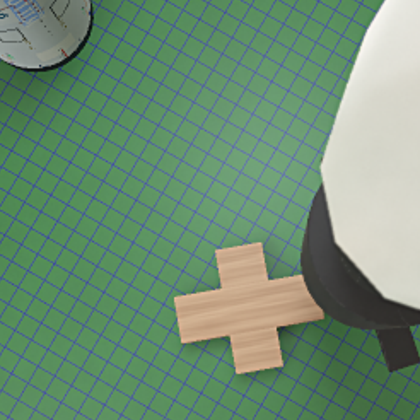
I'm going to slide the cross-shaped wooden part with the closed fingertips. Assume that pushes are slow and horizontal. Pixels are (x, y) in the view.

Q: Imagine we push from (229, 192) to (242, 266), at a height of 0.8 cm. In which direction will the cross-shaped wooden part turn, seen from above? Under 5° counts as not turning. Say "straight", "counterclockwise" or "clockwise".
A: straight
